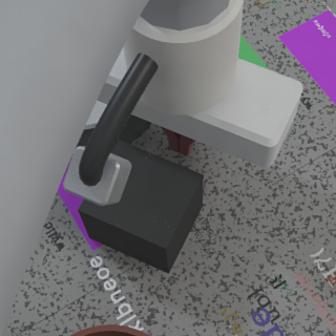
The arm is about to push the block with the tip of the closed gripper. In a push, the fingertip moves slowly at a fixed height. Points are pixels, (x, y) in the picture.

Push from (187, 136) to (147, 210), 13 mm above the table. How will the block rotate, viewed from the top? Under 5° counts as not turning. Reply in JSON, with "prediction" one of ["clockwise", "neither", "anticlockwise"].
{"prediction": "neither"}
